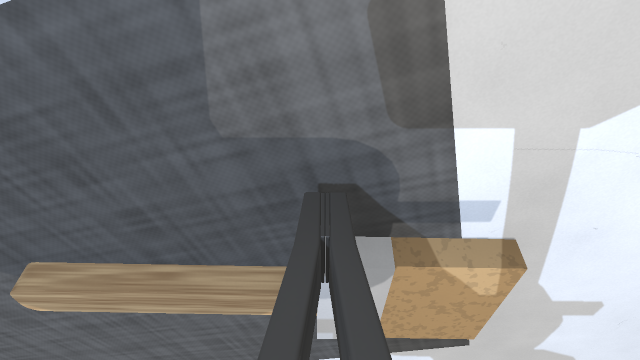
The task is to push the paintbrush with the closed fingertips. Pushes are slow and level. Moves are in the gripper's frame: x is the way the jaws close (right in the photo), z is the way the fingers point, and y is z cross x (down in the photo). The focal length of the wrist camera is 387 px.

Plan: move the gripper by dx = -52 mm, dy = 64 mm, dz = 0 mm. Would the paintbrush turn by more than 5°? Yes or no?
Yes
